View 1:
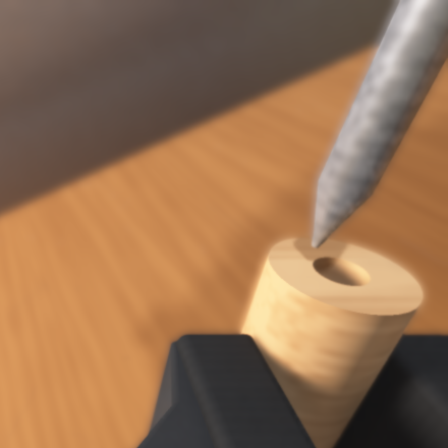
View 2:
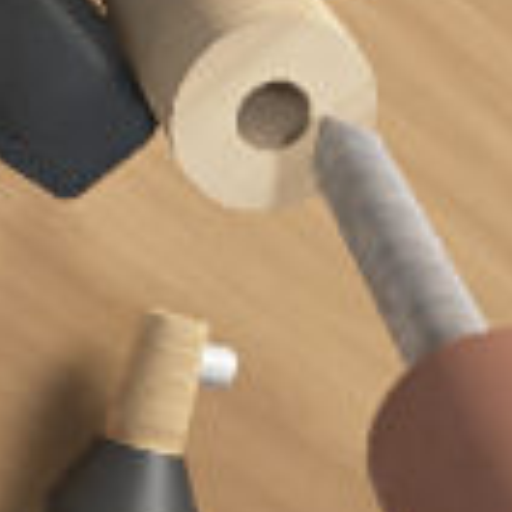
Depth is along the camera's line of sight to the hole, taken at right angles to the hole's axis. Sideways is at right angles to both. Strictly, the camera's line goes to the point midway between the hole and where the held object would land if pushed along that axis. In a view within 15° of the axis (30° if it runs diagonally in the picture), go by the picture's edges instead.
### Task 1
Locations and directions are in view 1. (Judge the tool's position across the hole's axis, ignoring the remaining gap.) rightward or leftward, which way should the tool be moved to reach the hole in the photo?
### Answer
rightward
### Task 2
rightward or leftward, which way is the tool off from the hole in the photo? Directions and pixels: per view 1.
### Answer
leftward
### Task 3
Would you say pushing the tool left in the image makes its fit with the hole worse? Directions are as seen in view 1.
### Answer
Yes
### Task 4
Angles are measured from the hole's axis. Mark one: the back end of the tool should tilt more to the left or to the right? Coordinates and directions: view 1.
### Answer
left
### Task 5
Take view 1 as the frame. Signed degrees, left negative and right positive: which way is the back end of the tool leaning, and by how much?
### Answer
+3°
